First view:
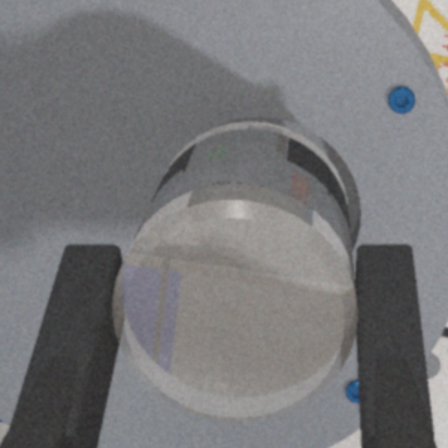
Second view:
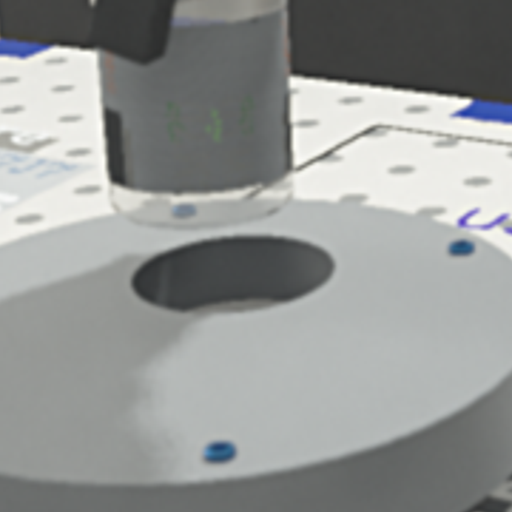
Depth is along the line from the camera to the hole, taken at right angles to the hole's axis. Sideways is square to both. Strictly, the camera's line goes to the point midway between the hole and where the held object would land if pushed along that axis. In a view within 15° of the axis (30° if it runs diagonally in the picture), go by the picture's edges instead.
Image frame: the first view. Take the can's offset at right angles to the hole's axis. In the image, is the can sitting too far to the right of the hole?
No

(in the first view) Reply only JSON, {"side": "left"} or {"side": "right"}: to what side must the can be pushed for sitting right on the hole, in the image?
{"side": "right"}

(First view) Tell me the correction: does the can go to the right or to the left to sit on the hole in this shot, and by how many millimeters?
To the right, 2 millimeters

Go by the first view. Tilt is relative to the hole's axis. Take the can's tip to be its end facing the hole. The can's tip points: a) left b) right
a

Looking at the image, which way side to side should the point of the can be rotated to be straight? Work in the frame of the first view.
Right

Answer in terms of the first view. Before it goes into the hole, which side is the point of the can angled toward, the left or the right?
It's angled toward the left.

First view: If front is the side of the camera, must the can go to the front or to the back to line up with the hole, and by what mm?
To the back, 5 mm.
